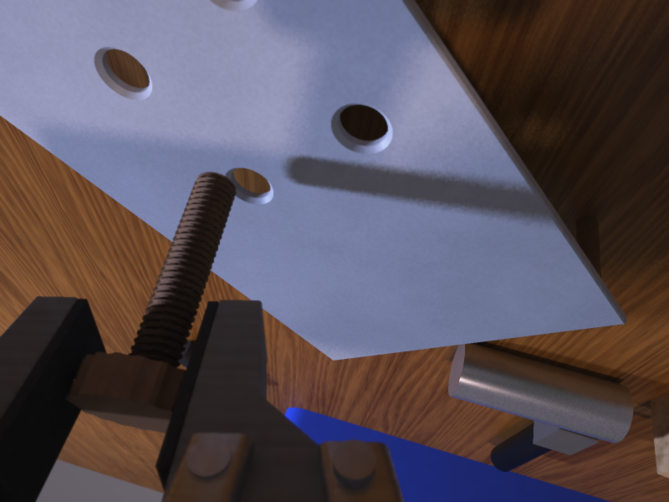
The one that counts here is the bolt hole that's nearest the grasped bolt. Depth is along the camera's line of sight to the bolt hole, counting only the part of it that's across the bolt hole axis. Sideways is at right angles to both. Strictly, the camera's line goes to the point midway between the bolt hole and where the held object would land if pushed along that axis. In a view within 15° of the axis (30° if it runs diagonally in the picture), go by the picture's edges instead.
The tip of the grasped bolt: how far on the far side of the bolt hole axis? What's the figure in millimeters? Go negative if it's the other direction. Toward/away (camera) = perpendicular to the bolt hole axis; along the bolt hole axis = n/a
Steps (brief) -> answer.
Tip at x=216, y=184, bolt hole at x=249, y=186
Gap along the axis ≈ 6.5 mm
Pushed straight in, it lands at x=229, y=161
Its miss has a component of 12.7 px towards the camera
Scale that way ≈ 3.04 px/mm
Offset = 12.7 / 3.04 = 4.2 mm
=> -4.2

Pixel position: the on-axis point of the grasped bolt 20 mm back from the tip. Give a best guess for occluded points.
x=185, y=274

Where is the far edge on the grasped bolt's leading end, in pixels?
x=211, y=195

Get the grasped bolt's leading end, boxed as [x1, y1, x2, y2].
[197, 171, 236, 197]

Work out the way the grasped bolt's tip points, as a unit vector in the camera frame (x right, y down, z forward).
[0.15, -0.83, 0.54]

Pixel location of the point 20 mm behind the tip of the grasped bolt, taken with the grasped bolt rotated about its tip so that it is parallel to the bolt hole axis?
x=170, y=268
